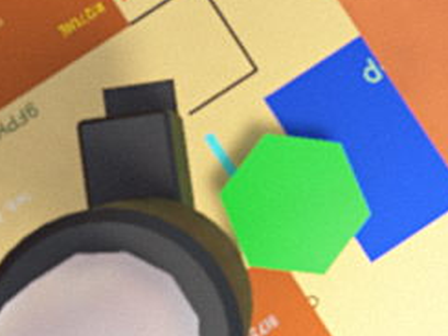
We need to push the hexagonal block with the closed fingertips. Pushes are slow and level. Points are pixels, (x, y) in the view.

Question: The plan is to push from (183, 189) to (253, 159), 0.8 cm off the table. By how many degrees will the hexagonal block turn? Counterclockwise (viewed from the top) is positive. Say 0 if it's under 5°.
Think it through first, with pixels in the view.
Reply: In the view, it goes mostly right.
The center of mass is at (294, 203).
The push's line passes above the center of mass.
Pushing right, above the center of mass, turns it clockwise.
Answer: -23
